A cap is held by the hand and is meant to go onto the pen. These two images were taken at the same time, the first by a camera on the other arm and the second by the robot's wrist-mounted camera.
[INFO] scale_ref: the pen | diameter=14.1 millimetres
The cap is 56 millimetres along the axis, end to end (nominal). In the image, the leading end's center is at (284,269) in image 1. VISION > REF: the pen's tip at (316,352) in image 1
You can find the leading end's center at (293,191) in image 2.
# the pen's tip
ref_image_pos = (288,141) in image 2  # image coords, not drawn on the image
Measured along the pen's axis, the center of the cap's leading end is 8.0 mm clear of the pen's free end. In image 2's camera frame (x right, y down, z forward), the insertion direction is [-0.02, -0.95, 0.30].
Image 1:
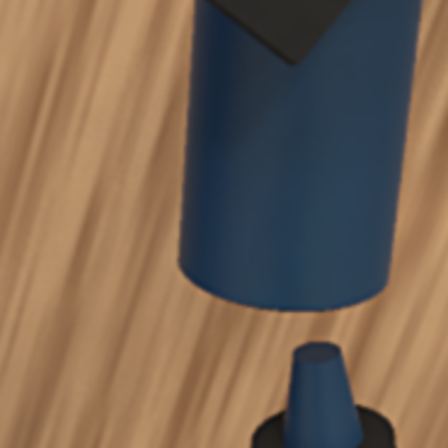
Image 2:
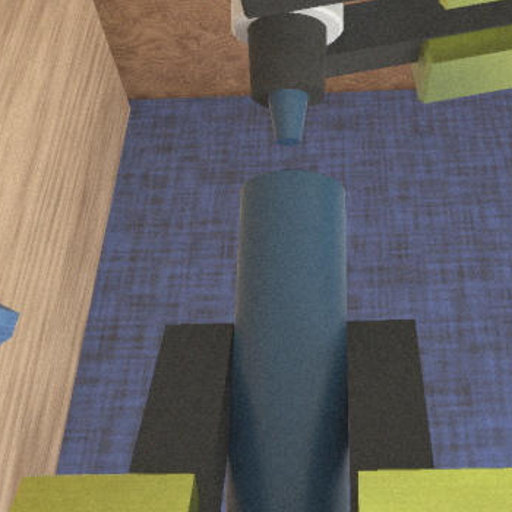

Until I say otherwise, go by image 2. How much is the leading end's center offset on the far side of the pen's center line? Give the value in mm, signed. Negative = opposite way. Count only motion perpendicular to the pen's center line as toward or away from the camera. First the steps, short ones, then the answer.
Image 2: leading end at (293,191), pen at (288,141)
Image 1: leading end at (284,269), pen at (316,352)
Let g be the gap along the axis, d the offset away from image 2's camera, and s the offset to the right in image 2
s ≈ 0.8 mm
In image 2 it looks 8.3 mm out along the axis: 0.95 g + 0.32 d = 8.3
In image 1 it looks -2.2 mm across the axis (right is positive): -0.99 d - 0.15 s = -2.2
Solving: g = 8.0 mm, d = 2.1 mm
So: 2.1
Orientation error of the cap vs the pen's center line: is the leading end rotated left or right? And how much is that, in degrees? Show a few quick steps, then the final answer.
Leading end at (293,191)
30 mm back along its center line: (290,371)
If it were straight, that would be at (295,375)
The difference has a component of 5.1 px left
At about 6.48 px/mm, that's 5.1 / 6.48 = 0.8 mm
Its tail end leans asin(0.8 / 30) = 2° that way, so its leading end points right
So: Right, 2 degrees
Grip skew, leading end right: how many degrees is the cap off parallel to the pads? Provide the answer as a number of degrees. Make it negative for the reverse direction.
1
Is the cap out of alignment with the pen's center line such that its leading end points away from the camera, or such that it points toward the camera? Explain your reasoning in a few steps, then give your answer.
If it were straight, the cap would be seen about 75° from end-on
It's seen about 66° from end-on
Its tail end leans 75 - 66 = 9° toward the camera, so its leading end points away from the camera
So: Away
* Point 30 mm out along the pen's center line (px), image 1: (293,4)
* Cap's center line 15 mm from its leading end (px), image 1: (300,94)
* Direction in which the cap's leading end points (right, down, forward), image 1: [-0.11, 0.94, 0.33]
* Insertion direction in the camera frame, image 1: [0.04, 0.94, 0.34]
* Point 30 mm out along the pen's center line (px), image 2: (289,321)
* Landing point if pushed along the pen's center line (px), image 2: (292,145)
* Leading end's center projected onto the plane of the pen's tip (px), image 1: (290,356)
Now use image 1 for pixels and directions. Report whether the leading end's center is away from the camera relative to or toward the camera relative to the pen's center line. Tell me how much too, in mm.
Toward, 0.4 mm
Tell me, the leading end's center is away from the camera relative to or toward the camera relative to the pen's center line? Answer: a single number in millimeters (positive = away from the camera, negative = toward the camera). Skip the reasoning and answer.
-0.4
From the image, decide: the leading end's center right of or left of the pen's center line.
Left
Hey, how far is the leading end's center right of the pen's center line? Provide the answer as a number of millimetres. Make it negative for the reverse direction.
-2.2
